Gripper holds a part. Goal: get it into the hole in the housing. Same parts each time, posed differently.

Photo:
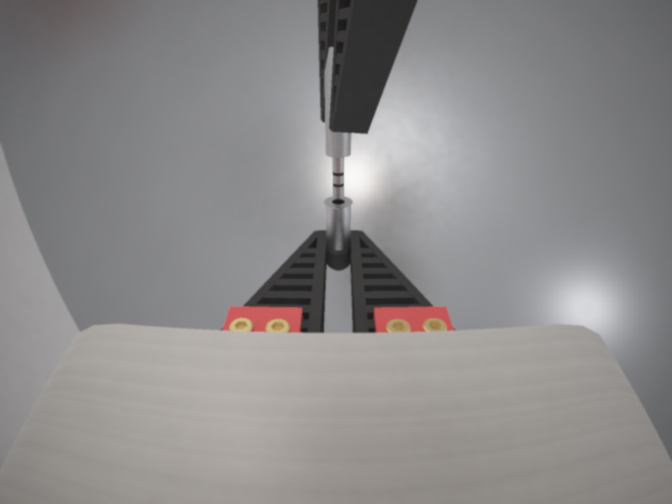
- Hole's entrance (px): (338, 201)
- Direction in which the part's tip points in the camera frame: [0.00, 0.85, 0.53]

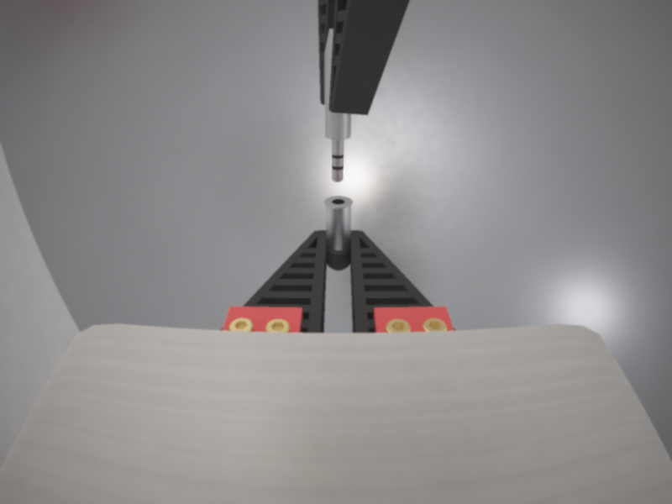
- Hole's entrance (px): (338, 201)
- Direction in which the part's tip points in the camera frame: [-0.01, 0.84, 0.55]

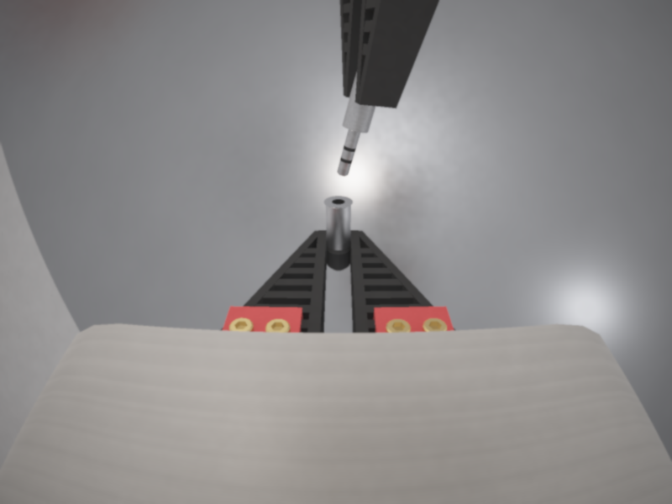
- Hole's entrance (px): (338, 201)
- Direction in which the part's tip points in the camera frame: [-0.25, 0.83, 0.51]

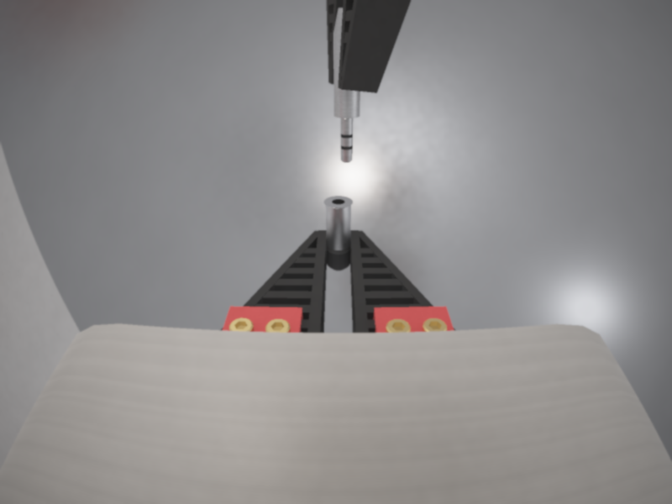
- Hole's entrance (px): (338, 201)
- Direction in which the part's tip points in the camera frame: [0.00, 0.85, 0.53]

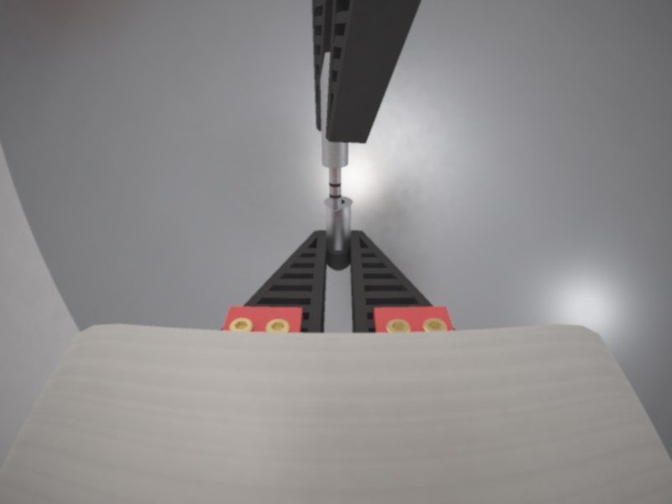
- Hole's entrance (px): (338, 201)
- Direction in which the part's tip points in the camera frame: [0.00, 0.85, 0.53]

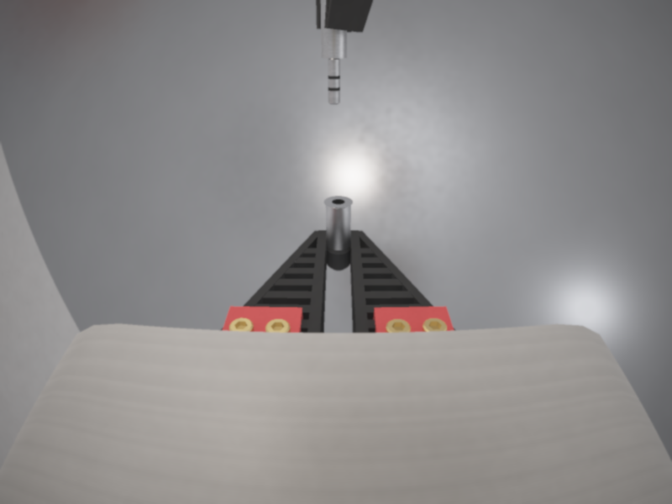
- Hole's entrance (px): (338, 201)
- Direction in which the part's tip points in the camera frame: [0.00, 0.85, 0.53]

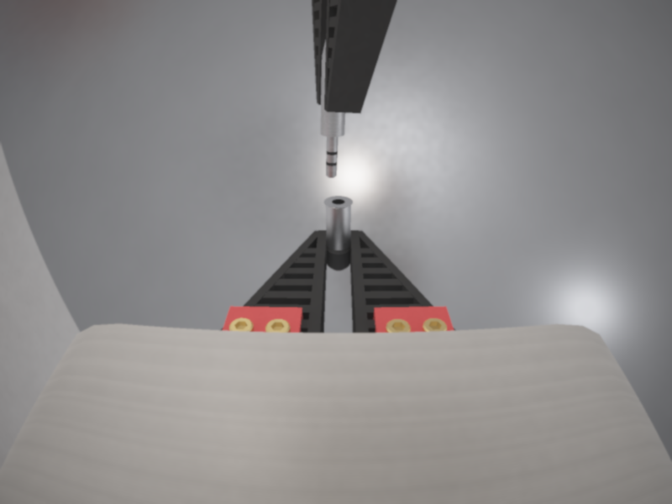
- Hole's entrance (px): (338, 201)
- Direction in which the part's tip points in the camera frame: [-0.03, 0.85, 0.52]

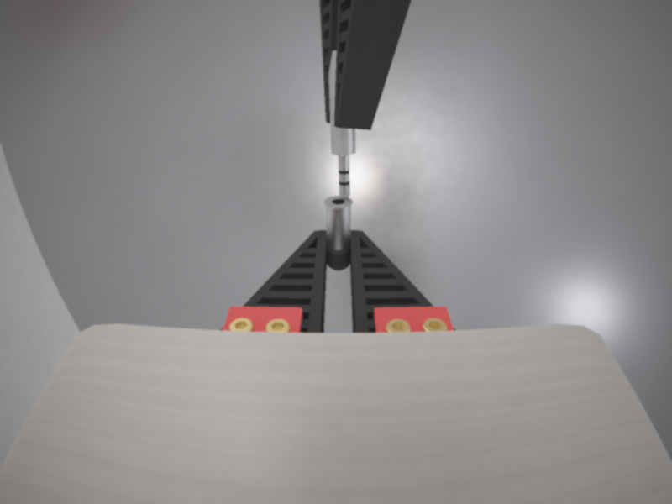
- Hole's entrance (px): (338, 201)
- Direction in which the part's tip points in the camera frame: [0.03, 0.90, 0.43]
